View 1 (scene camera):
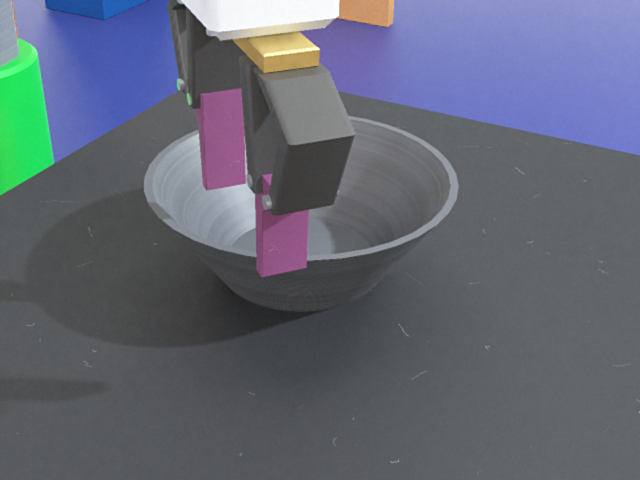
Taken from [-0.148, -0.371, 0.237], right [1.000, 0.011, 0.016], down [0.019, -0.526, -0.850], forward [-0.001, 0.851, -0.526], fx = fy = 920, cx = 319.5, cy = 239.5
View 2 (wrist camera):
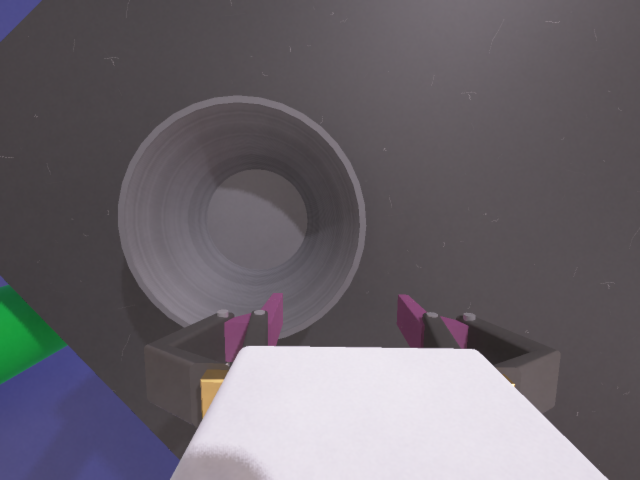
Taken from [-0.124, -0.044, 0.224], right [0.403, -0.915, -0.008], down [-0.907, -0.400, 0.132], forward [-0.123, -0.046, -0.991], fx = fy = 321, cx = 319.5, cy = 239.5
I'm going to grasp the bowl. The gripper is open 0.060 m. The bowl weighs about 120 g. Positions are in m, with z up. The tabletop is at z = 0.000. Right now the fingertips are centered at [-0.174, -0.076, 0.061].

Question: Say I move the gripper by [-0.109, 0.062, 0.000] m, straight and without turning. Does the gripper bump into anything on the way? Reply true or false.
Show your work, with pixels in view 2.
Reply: Path of the gripper's tip: [340, 309] to [158, 436]
Height above the table: 0.061 m to 0.061 m
Nothing is in the way.
Answer: false

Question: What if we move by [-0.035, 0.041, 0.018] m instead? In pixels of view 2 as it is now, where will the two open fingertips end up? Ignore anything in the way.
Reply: [170, 353] and [295, 354]

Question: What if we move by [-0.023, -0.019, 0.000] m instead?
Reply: [299, 359] and [410, 360]
